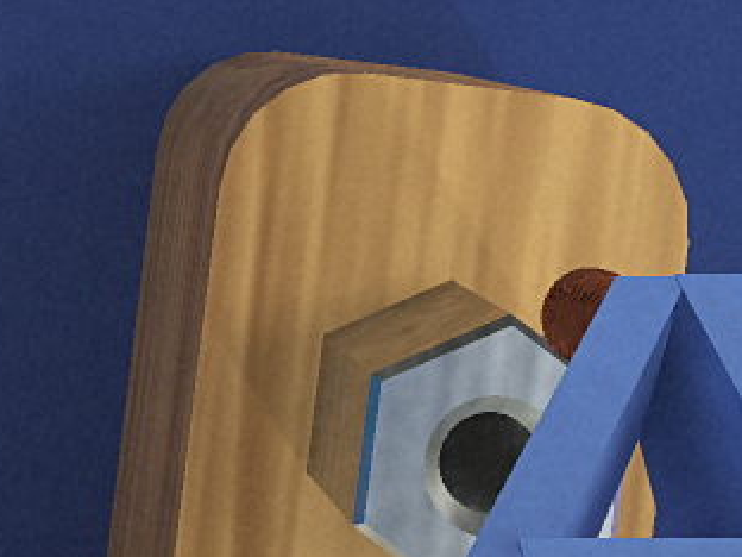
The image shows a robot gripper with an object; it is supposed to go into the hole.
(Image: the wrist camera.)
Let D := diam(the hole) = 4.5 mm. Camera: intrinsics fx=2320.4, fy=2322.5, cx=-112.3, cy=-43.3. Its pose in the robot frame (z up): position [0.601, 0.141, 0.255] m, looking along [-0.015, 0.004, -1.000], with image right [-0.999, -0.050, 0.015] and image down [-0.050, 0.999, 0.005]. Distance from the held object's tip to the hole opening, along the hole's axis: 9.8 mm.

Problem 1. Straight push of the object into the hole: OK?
No. Shift the object 1.0 mm left and 8.2 mm down in the image. Then slide it straight in.

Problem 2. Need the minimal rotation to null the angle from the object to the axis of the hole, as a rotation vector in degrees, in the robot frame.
[-1, -1, 0]

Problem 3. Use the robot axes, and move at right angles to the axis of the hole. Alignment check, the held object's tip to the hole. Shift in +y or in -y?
+y

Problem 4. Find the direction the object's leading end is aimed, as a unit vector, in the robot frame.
[-0.02, 0.01, -1.00]

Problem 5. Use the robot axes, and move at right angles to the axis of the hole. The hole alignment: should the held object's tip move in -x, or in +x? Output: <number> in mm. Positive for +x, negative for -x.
0.6

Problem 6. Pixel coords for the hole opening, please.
(494, 467)

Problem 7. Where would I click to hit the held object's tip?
(589, 315)

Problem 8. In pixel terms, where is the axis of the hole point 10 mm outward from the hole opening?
(565, 524)

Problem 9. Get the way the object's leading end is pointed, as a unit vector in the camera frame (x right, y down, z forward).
[0.00, 0.01, 1.00]

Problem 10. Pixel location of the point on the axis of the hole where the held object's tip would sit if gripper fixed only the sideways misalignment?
(563, 523)

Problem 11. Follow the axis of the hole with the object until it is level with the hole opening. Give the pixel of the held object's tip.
(517, 279)
